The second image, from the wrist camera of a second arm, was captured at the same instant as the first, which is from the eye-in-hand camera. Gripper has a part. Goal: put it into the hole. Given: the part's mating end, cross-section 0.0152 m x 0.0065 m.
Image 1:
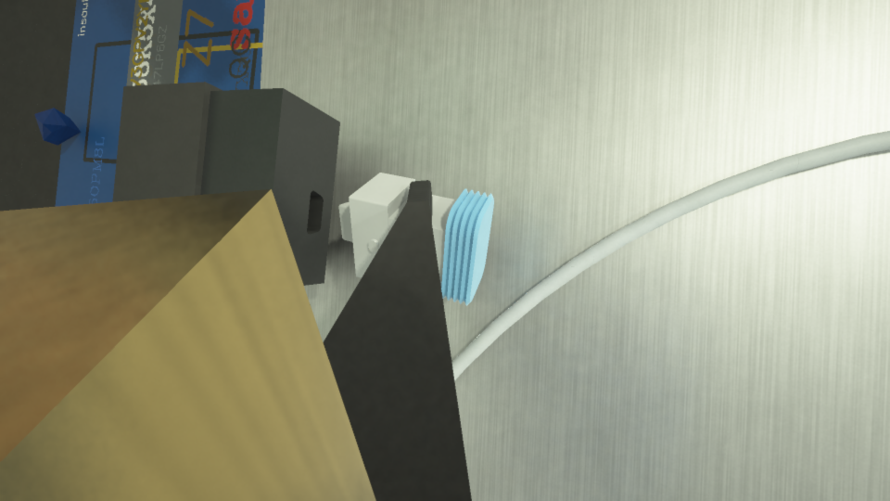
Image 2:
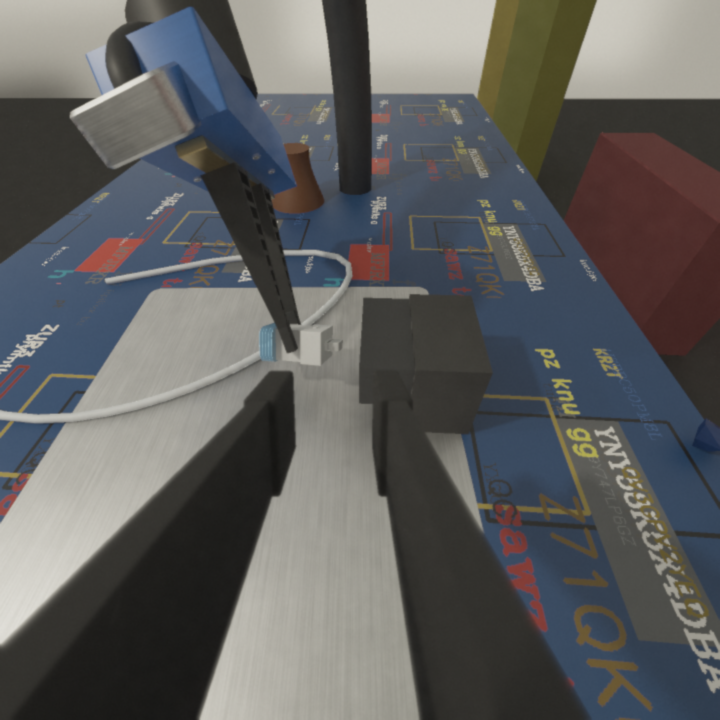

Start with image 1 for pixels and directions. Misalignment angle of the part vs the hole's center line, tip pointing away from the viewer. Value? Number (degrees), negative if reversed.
-3
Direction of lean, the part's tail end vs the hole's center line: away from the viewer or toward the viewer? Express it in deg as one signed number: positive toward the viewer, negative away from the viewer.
-3
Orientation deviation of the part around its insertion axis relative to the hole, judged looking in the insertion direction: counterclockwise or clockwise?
counterclockwise
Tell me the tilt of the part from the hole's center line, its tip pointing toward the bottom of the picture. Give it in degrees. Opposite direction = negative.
-7
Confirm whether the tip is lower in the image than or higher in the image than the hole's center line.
lower
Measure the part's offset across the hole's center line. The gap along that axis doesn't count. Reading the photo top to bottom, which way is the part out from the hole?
Toward the bottom
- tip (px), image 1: [345, 219]
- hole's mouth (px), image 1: [315, 213]
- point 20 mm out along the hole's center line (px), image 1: [359, 217]
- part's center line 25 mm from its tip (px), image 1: [405, 233]
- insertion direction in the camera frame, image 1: [-0.94, -0.10, 0.32]
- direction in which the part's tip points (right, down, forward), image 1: [-0.94, -0.22, 0.25]
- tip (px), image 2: [340, 345]
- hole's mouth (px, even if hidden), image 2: [361, 349]
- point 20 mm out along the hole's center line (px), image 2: [333, 348]
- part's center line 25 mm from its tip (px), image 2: [306, 343]
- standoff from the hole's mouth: 14.7 mm
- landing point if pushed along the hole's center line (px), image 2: [361, 346]
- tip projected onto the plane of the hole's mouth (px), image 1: [312, 216]
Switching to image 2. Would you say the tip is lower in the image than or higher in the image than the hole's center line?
higher
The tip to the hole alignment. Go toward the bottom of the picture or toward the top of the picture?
down
